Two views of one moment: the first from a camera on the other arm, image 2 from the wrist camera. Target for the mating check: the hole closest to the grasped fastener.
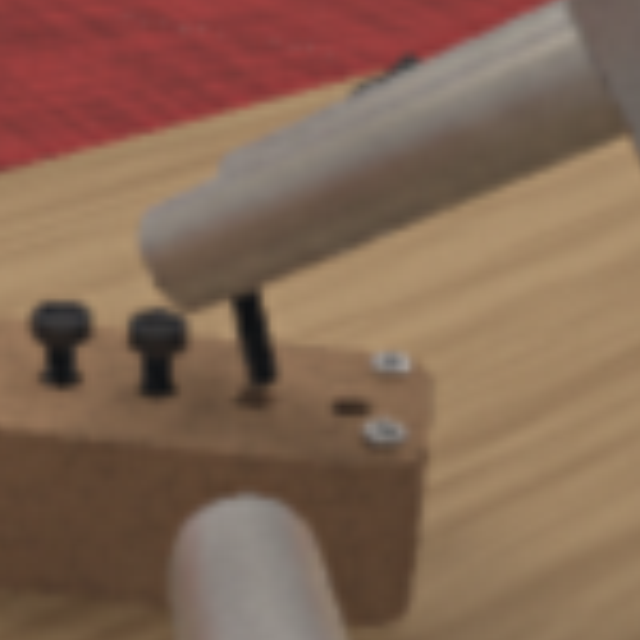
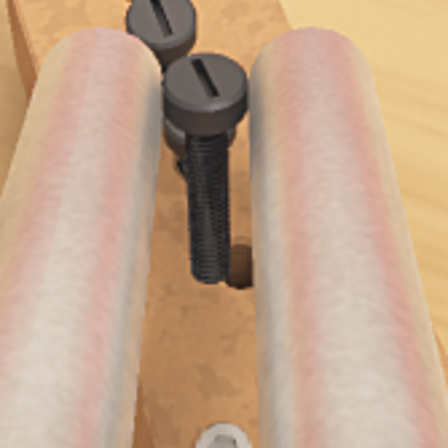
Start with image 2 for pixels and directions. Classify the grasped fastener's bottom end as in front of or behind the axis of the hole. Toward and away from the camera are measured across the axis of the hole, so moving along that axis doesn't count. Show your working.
Image 2: tip at (210, 269), hole at (240, 263)
Image 1: tip at (264, 381), hole at (253, 396)
Let g be the gap along the axis, d the offset away from image 2's camera, and s the offset to the right in image 2
s ≈ -2.9 mm
In image 2 it looks -0.5 mm out along the axis: 0.44 g + 0.9 d + 0.02 s = -0.5
In image 1 it looks 1.9 mm out along the axis: 0.87 g + 0.21 d + 0.45 s = 1.9
Solving: g = 4.3 mm, d = -2.6 mm
Answer: In front
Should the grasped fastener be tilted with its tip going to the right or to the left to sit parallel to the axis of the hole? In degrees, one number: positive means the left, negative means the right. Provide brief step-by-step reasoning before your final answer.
Tip at (210, 269)
20 mm back along its center line: (205, 107)
If it were straight, that would be at (209, 159)
The difference has a component of 4.1 px to the left
At about 11.5 px/mm, that's 4.1 / 11.5 = 0.4 mm
Its top leans asin(0.4 / 20) = 1° that way, so its tip points to the right
Answer: 1
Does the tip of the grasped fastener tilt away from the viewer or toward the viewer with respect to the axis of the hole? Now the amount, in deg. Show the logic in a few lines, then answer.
If it were straight, the grasped fastener would be seen about 26° from end-on
It's seen about 42° from end-on
Its top leans 42 - 26 = 16° away from the viewer, so its tip points toward the viewer
Answer: 16 degrees toward
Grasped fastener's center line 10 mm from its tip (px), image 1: (246, 304)
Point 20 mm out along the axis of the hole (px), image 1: (261, 248)
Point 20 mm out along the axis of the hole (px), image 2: (242, 157)
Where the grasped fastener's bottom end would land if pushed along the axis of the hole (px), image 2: (210, 290)
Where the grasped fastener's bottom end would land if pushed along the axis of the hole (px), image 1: (262, 412)
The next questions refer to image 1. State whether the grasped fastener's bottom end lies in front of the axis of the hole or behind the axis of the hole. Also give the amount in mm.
3.8 mm in front
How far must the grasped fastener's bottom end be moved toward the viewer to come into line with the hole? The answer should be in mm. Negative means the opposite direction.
-3.8
